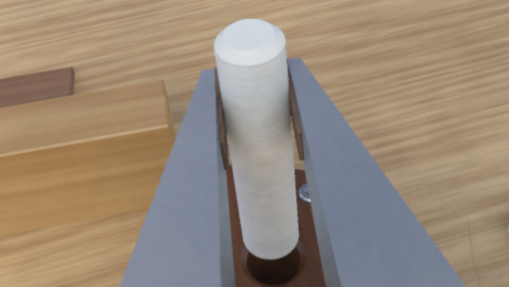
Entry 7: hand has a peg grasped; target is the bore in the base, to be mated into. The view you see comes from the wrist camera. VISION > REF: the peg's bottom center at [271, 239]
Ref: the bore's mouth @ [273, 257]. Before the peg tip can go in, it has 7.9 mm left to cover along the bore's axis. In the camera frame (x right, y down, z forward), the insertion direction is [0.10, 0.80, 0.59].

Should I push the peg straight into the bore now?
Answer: Yes. It's lined up and straight, so slide it straight in.
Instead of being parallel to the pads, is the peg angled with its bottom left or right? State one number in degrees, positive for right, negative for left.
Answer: -1
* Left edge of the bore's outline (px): [246, 259]
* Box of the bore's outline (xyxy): [246, 234, 300, 282]
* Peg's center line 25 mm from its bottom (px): [264, 174]
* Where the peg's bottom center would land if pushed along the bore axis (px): [273, 257]
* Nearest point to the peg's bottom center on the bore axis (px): [271, 239]
